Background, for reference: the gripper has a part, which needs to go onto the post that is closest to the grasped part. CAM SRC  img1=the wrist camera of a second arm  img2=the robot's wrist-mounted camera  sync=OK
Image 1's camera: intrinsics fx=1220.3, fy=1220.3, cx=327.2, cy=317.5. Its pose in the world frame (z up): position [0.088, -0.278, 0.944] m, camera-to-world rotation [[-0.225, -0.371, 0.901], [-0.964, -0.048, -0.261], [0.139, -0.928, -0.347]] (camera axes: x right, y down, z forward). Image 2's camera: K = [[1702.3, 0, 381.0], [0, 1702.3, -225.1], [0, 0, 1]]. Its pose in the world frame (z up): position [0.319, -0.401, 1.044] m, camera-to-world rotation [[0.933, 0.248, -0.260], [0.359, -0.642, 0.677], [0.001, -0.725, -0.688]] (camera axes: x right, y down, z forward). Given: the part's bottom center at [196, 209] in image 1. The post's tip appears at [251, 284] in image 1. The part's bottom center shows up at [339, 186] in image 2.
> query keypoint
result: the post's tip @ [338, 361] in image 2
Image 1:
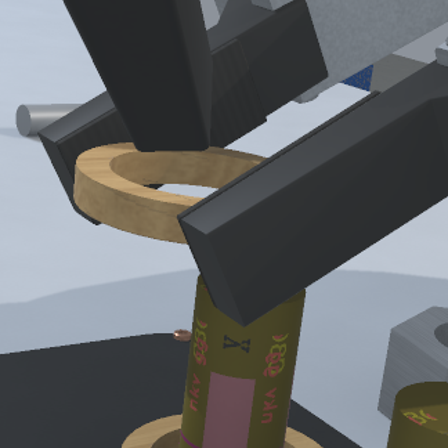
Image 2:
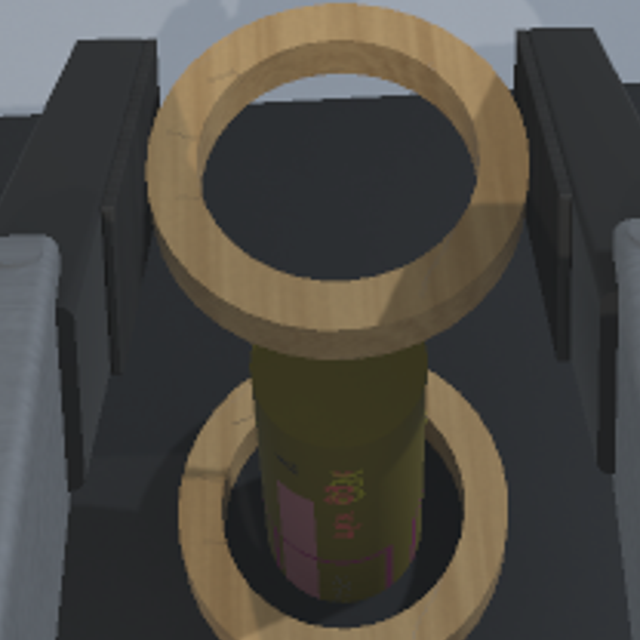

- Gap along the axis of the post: 14.1 mm
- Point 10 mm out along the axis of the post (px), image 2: [337, 313]
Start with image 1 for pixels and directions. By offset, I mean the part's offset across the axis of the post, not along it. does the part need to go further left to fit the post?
no
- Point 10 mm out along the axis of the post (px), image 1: [258, 229]
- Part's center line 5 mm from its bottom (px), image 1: [200, 179]
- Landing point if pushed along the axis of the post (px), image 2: [341, 257]
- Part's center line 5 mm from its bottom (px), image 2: [338, 159]
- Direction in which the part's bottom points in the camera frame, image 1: [-0.14, 0.93, 0.35]
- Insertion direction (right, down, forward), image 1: [-0.14, 0.93, 0.35]
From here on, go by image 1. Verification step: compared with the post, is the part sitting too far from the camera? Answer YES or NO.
NO
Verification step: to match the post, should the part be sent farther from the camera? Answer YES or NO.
YES
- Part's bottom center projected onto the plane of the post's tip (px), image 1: [188, 290]
